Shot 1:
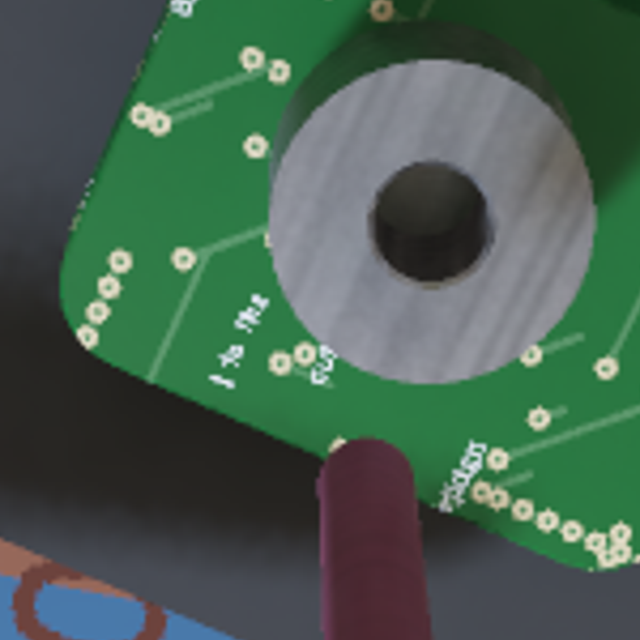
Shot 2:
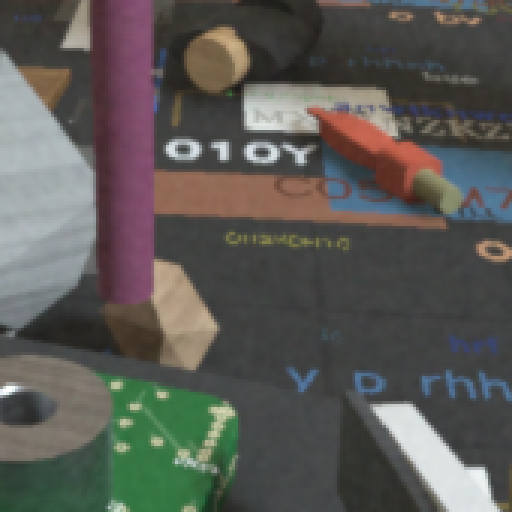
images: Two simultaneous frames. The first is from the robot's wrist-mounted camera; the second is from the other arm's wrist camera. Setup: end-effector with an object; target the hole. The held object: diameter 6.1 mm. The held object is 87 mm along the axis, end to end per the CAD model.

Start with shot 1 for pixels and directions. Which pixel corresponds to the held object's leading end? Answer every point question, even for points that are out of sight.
[366, 483]
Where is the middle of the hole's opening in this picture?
[431, 225]
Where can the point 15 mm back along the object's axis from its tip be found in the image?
[372, 565]
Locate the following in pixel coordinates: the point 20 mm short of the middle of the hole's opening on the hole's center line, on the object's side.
[445, 308]
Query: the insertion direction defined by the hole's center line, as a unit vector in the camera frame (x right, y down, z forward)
[0.00, -0.45, 0.89]
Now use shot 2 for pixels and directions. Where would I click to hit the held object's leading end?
[125, 290]
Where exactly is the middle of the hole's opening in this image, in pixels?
[22, 405]
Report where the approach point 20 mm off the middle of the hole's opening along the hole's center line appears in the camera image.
[13, 258]
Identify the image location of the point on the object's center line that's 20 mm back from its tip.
[123, 119]
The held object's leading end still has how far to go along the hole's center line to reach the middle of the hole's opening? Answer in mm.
17.8 mm
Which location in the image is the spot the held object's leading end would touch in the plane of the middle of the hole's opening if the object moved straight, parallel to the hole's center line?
[125, 422]
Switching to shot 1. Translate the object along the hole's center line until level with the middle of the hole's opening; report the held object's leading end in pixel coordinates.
[360, 399]
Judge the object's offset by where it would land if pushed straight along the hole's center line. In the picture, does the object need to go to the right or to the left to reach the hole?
It needs to go to the right.
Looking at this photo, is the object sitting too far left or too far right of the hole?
It's sitting too far left.
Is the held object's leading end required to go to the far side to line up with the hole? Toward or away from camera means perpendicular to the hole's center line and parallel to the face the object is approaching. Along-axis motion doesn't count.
no
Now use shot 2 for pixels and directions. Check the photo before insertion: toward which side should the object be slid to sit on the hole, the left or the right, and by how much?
The left, 12.2 mm
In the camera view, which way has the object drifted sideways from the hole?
To the right
